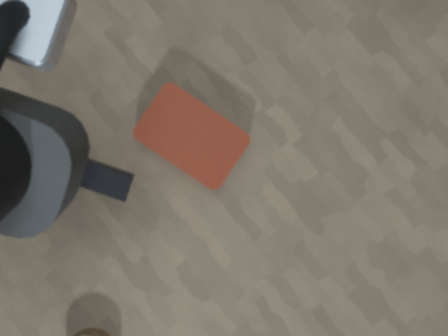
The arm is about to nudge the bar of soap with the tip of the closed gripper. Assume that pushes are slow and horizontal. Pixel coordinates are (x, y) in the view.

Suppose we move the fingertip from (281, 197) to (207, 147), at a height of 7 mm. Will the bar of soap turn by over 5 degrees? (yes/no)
no
